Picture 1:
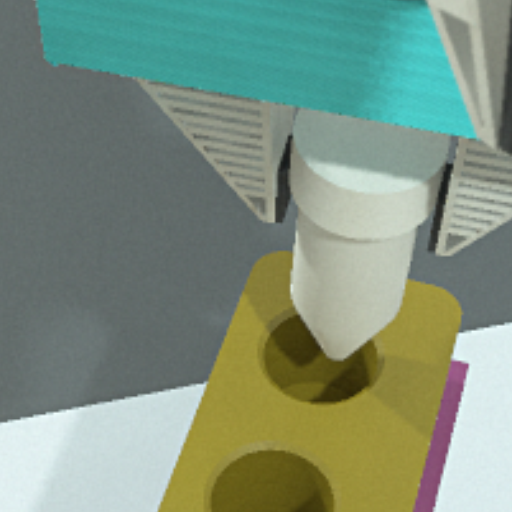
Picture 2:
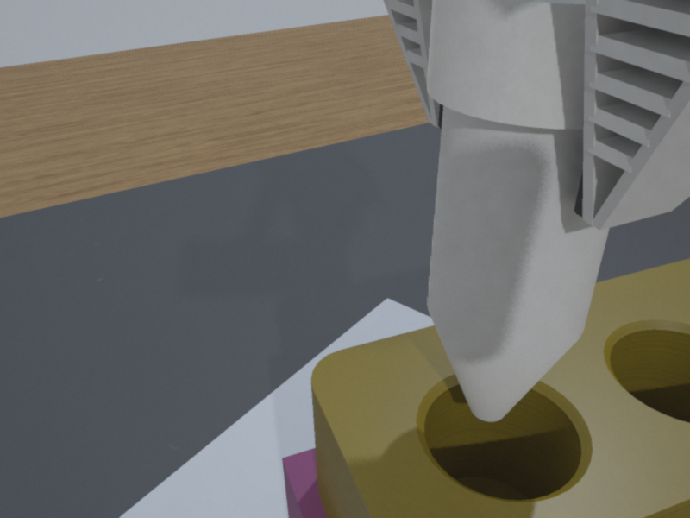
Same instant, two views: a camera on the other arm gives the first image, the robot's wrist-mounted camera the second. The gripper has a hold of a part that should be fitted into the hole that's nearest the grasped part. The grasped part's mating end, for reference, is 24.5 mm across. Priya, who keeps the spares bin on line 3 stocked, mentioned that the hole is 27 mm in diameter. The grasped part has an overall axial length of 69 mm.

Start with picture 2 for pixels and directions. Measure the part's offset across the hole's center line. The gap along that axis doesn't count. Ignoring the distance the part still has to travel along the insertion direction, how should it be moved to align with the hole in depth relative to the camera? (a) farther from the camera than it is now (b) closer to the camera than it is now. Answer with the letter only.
b

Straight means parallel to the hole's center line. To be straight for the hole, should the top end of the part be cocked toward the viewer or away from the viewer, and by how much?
Toward the viewer, 2°

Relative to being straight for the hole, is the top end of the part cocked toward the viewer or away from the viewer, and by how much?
Away from the viewer, 2°

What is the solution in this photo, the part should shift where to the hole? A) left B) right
B

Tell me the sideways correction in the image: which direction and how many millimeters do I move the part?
Right, 2.9 mm

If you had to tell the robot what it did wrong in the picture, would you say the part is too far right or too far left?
I'd say it's too far left.
